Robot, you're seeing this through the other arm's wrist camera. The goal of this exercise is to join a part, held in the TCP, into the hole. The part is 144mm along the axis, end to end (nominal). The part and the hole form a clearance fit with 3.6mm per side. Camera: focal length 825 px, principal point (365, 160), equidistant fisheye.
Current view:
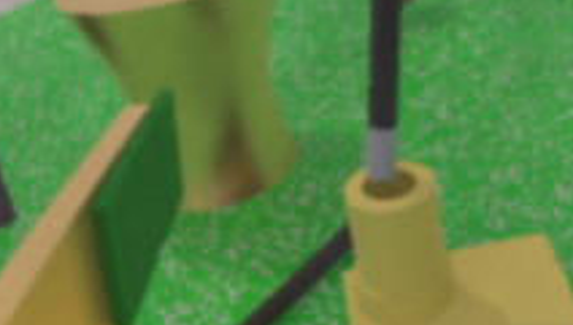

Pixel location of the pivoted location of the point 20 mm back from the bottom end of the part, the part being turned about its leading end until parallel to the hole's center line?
(370, 114)

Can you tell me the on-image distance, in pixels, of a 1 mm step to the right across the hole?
3.7

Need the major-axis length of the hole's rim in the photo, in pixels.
56

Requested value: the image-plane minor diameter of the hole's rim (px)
30

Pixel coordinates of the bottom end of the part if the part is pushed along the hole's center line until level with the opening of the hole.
(382, 187)

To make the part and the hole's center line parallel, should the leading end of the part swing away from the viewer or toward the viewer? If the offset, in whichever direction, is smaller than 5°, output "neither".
away

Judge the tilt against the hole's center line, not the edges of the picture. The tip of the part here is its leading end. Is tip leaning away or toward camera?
toward

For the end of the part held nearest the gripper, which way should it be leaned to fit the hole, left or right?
left

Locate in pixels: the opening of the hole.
(389, 184)

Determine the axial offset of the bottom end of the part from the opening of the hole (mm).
2.6

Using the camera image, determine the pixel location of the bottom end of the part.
(380, 179)

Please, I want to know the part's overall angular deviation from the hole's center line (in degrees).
20
